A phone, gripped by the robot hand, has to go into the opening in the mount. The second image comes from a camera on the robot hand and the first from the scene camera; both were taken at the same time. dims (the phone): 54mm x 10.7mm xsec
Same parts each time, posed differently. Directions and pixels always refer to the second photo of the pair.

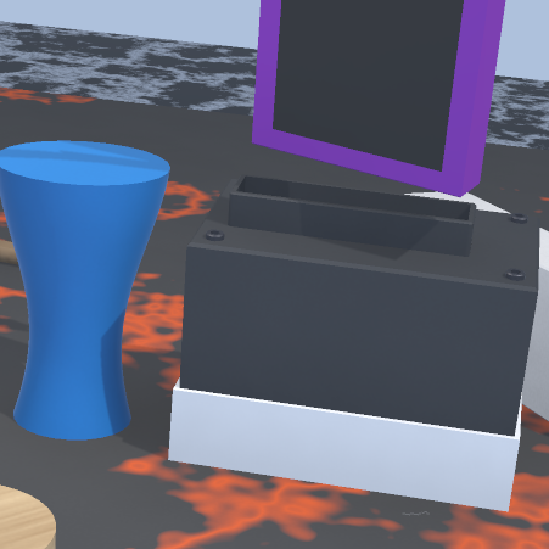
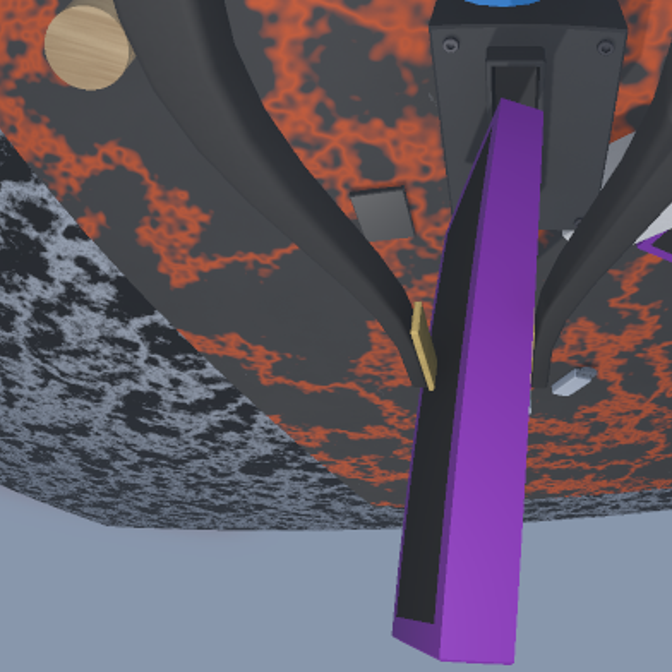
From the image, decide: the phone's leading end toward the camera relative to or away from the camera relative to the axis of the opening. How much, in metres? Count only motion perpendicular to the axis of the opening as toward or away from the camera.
Away, 0.0023 m

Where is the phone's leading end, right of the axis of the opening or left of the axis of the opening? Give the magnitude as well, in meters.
Left, 0.0071 m

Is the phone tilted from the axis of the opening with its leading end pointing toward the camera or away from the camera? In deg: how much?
0°
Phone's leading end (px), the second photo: (488, 177)
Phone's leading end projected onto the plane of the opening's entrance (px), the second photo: (489, 153)

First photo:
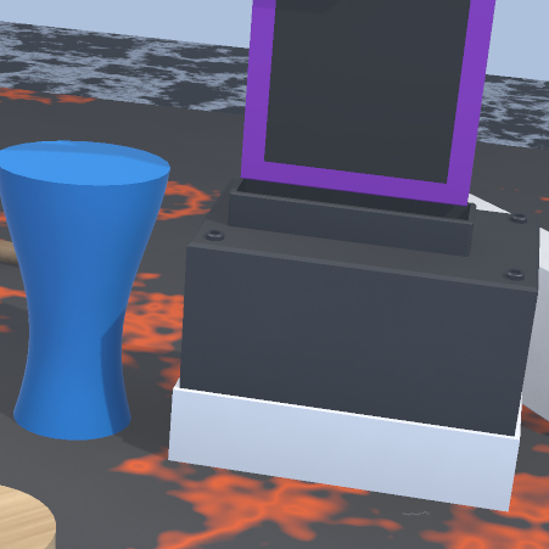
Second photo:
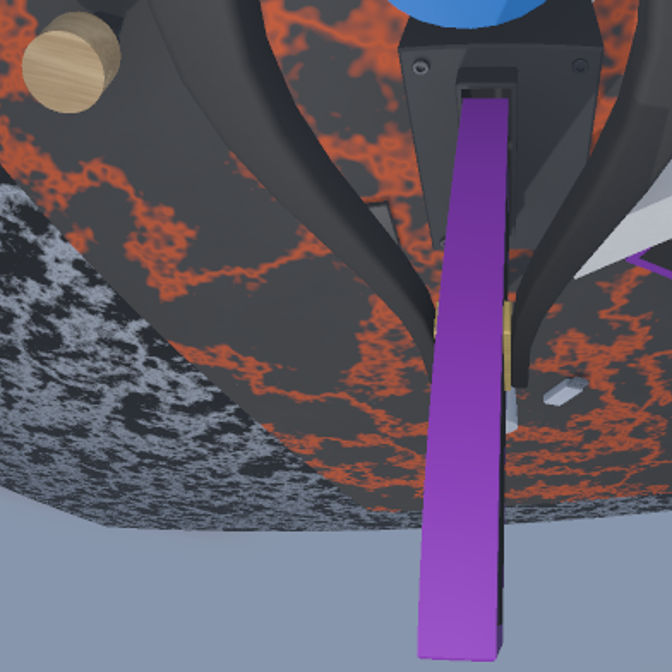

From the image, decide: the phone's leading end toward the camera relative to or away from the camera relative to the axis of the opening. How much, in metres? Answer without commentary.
0.0000 m

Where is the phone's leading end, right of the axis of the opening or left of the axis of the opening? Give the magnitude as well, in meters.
0.0000 m

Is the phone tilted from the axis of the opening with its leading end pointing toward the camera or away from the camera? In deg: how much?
0°
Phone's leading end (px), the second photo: (489, 177)
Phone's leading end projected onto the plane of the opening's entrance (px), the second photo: (489, 170)

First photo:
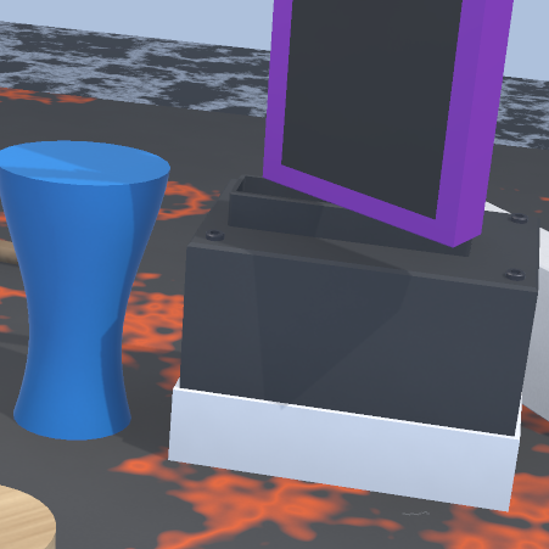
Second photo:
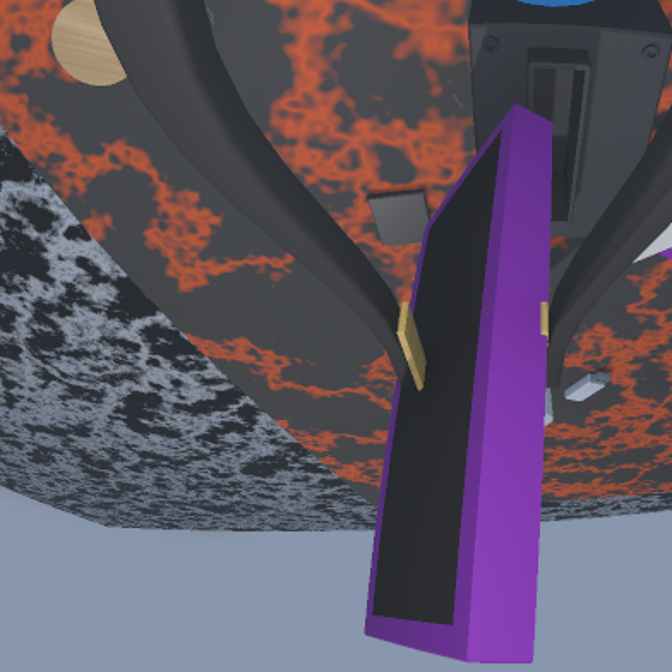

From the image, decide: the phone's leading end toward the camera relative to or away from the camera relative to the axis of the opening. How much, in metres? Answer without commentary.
Away, 0.0050 m

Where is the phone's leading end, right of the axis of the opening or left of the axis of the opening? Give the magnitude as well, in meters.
Left, 0.0196 m

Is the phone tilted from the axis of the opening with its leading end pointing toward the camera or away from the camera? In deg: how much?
0°
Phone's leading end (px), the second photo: (481, 178)
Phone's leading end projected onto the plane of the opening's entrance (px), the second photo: (482, 166)
